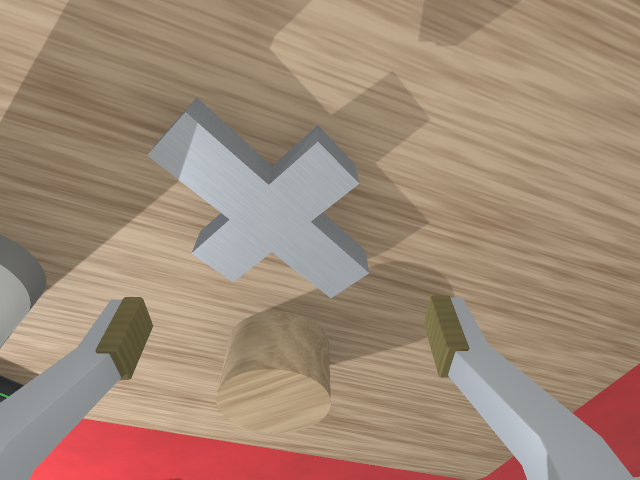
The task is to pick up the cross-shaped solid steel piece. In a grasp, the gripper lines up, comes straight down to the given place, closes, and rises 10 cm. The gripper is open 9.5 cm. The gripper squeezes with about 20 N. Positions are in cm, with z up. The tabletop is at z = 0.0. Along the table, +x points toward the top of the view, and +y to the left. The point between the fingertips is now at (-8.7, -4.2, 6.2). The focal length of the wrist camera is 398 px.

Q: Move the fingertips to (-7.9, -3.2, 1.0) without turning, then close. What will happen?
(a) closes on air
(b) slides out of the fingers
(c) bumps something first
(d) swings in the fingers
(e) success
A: e

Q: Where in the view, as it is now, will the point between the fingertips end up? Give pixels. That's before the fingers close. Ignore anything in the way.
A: (271, 210)

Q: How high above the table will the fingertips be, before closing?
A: 1.0 cm

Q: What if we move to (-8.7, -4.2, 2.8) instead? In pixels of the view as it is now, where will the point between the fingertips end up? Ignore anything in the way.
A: (292, 250)

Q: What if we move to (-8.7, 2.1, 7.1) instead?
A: (89, 334)

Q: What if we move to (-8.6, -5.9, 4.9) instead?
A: (334, 283)

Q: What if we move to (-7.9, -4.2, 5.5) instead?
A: (288, 283)
